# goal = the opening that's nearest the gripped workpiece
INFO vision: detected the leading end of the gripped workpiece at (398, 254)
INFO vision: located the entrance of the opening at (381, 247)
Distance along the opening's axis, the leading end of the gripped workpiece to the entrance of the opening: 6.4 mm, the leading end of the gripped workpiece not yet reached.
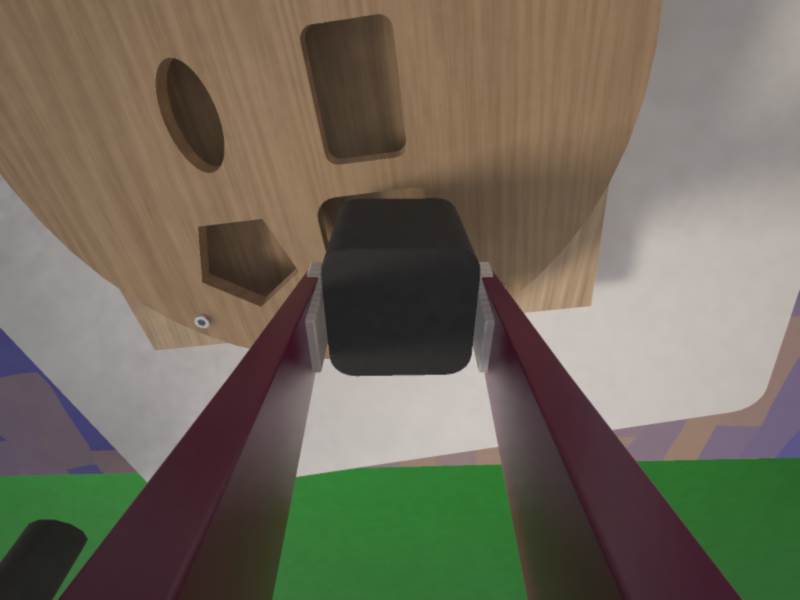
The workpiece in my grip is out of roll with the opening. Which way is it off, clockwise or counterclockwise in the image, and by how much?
Clockwise, by 7°.
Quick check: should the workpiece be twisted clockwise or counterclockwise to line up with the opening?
counterclockwise
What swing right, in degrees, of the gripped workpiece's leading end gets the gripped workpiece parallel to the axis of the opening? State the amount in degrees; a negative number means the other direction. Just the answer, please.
1
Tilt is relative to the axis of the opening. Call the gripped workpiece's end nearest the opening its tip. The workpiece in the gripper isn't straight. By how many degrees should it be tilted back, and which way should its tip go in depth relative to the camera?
3°, tip toward the camera
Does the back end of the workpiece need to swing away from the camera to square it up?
Yes
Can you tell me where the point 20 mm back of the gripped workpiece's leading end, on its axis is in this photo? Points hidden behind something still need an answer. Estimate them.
(399, 280)
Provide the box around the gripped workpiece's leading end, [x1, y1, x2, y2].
[335, 197, 459, 304]
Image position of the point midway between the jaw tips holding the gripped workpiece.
(400, 285)
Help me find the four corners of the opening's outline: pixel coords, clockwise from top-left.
(312, 199), (433, 184), (442, 288), (337, 300)
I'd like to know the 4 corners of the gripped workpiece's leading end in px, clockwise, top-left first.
(335, 198), (459, 197), (452, 303), (344, 304)
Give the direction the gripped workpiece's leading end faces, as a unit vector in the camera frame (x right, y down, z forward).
[-0.02, -0.51, 0.86]
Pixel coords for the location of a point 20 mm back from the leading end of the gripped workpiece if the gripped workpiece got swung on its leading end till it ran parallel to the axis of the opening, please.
(397, 283)
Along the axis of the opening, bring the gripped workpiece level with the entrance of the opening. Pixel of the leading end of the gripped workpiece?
(398, 246)
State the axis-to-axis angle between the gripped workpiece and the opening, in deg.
3
